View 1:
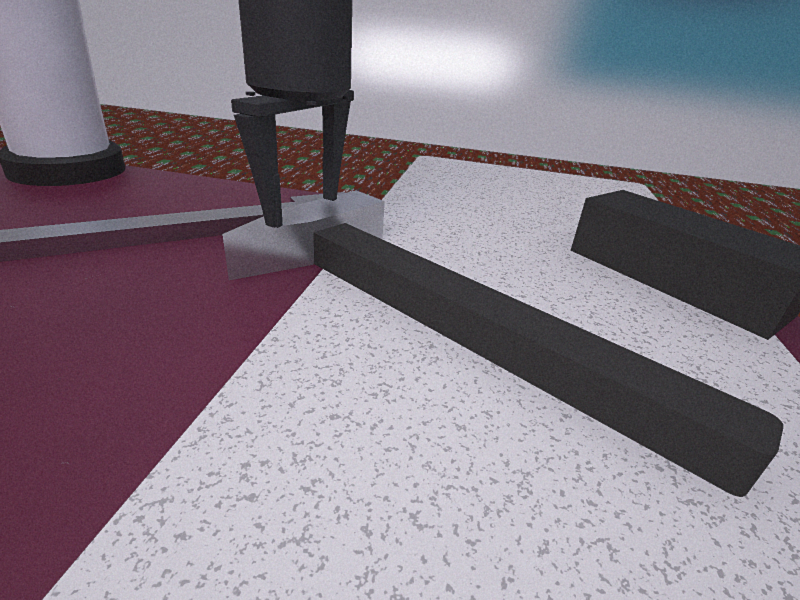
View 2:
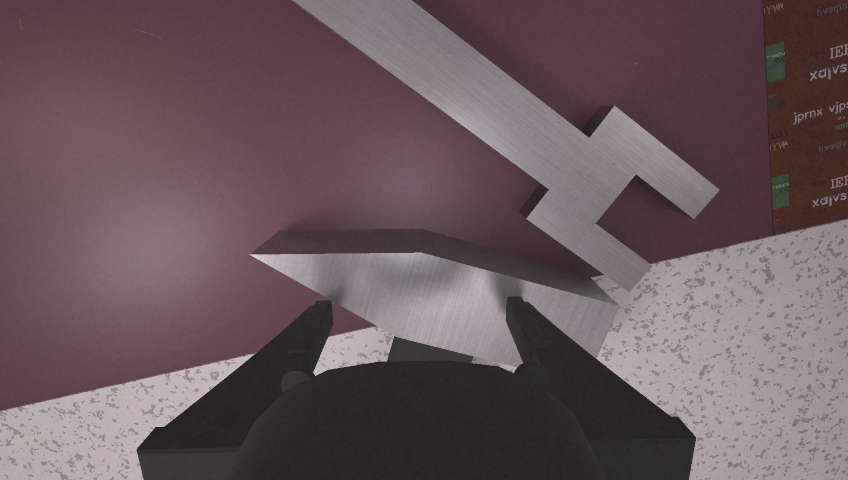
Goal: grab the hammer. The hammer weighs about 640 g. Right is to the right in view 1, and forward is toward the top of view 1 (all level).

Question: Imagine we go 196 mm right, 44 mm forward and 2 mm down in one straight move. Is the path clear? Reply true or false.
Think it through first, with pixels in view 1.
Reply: Path of the gripper's tip: (304, 211) to (591, 212)
Height above the table: 31 mm to 29 mm
Nothing is in the way.
Answer: true
